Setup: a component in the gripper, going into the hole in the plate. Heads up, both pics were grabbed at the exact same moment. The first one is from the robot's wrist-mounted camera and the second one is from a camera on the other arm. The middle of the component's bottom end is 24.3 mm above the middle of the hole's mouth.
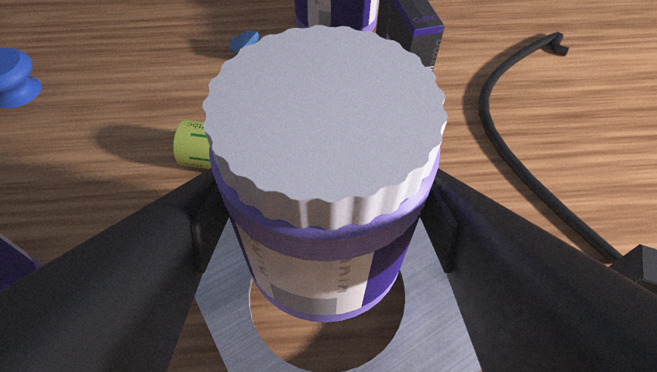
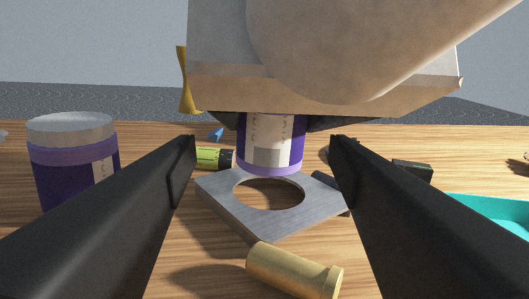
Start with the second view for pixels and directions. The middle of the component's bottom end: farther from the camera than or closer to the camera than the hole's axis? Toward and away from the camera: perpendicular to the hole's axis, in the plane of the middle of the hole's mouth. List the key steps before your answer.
The second view: bottom at (268, 163), hole at (268, 190)
The first view: bottom at (324, 246), hole at (326, 289)
Let g be the gap along the axis, d the offset away from the second view's camera, and s the offset to the right in the second view
s ≈ -2.6 mm
In the second view it looks 25.5 mm out along the axis: 0.88 g + 0.48 d = 25.5
In the first view it looks 16.9 mm out along the axis: 0.35 g + 0.92 d - 0.14 s = 16.9
Solving: g = 24.2 mm, d = 8.8 mm
So: farther

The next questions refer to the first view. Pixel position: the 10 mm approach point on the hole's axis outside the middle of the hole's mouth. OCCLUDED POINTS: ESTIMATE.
(327, 280)

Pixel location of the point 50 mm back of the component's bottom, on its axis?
(324, 175)

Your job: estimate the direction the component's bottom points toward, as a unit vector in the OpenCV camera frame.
[0.00, 0.55, 0.83]

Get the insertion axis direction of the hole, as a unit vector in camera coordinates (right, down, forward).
[0.00, 0.56, 0.83]

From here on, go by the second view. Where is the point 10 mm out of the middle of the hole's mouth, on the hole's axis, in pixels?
(269, 181)

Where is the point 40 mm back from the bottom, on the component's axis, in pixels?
(271, 123)

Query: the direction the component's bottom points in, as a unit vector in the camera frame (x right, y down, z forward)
[-0.07, 0.93, 0.37]

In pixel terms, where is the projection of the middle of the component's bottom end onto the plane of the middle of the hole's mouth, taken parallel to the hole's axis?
(266, 185)

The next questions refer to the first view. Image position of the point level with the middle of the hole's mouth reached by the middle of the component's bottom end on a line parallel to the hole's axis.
(324, 270)

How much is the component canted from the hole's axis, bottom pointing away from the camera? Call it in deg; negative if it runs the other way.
+1

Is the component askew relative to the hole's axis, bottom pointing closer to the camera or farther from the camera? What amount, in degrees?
farther, 1°

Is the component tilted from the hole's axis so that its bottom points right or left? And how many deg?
0°

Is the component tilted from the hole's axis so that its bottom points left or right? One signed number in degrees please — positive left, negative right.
0
